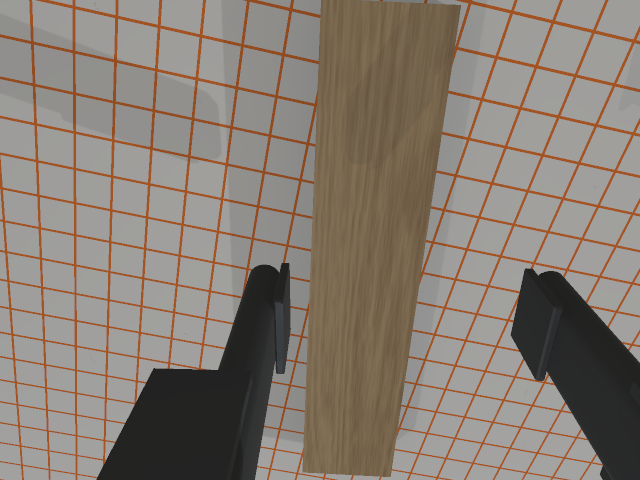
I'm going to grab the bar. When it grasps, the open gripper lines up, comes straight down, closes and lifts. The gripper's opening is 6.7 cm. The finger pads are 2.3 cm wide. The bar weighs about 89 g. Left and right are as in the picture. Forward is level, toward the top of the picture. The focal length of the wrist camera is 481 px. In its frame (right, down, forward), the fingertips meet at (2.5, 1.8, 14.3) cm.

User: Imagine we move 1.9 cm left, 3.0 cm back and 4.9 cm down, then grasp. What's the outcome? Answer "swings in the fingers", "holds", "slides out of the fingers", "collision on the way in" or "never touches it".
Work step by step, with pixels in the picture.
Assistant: Open fingertips: (256, 297) and (417, 301)
Their height above the table: 0.7 cm
Way in: clear.
The fingers overlap it by 1.0 cm from their tips.
Width at the pads: 4.2 cm
Once gripped, the pads press on it head-on.
Weight: about 89 g
Center of mass: (362, 280), 1.0 cm horizontally from the middle of where it's gripped
The pads can hold that.
Answer: holds
